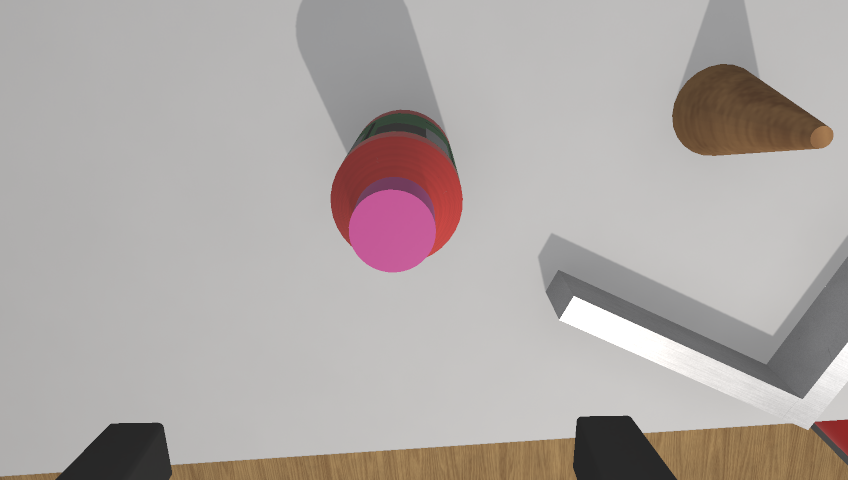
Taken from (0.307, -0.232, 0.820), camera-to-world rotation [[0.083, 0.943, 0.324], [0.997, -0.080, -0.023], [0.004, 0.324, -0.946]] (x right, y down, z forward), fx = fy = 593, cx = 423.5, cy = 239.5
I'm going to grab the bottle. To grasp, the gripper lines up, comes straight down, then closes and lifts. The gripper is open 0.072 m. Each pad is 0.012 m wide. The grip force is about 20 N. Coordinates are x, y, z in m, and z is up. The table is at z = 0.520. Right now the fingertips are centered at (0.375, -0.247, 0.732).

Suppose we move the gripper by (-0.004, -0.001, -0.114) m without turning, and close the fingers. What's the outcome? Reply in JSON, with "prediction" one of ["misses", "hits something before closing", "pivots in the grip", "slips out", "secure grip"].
{"prediction": "secure grip"}

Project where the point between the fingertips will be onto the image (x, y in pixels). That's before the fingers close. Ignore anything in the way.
(393, 228)

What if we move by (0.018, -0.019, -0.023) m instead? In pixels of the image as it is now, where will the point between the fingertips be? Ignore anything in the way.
(304, 453)

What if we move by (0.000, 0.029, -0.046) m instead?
(500, 317)

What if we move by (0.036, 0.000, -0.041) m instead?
(399, 459)

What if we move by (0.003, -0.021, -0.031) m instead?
(293, 374)
